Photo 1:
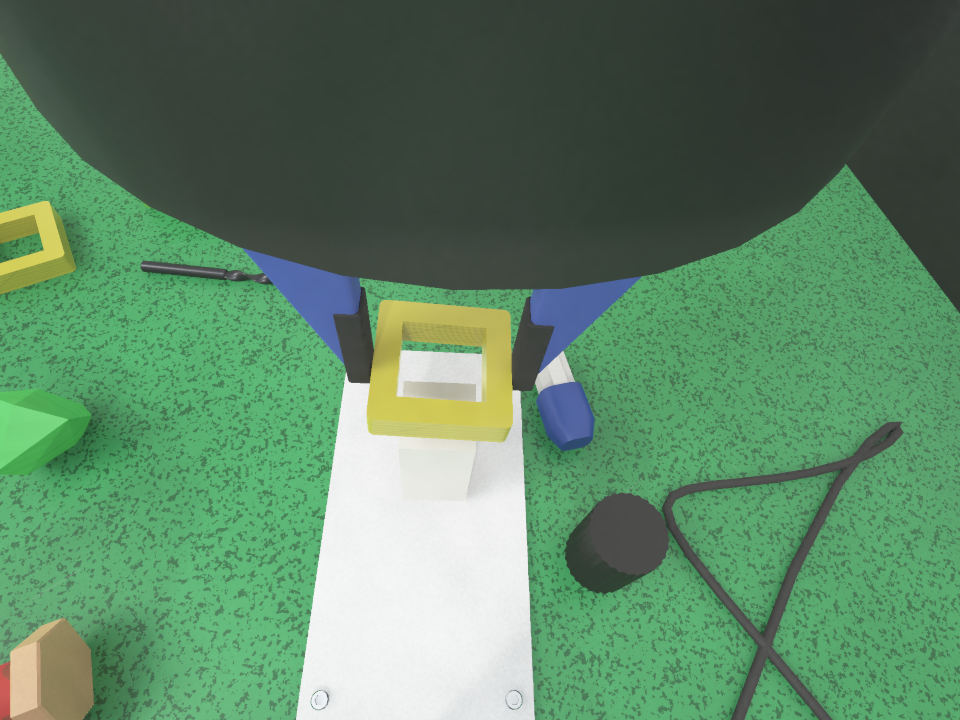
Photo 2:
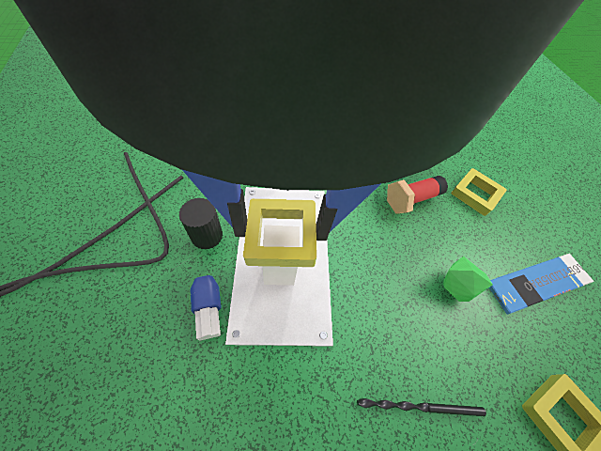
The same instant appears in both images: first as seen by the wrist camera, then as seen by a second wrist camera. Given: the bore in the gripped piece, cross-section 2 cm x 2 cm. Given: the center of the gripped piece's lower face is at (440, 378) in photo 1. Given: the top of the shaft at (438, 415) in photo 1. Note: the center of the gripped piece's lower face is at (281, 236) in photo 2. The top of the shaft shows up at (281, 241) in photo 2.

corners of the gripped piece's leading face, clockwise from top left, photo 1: (380, 319), (504, 329), (506, 443), (366, 435)
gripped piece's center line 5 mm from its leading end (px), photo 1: (442, 367)
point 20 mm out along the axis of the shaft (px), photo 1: (440, 376)
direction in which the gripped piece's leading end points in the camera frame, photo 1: [-0.13, 0.51, 0.85]
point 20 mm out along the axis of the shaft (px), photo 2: (282, 221)
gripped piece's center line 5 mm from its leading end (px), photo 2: (281, 231)
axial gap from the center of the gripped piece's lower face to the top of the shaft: 1.25 cm
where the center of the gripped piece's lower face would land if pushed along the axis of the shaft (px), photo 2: (281, 247)
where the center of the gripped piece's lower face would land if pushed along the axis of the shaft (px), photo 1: (439, 401)
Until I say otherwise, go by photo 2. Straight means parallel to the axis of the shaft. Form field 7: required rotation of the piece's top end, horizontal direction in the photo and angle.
Right, 3°
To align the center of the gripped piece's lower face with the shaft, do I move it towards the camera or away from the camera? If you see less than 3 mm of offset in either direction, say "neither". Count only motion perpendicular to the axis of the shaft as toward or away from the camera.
away
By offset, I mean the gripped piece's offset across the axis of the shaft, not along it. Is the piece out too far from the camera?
No
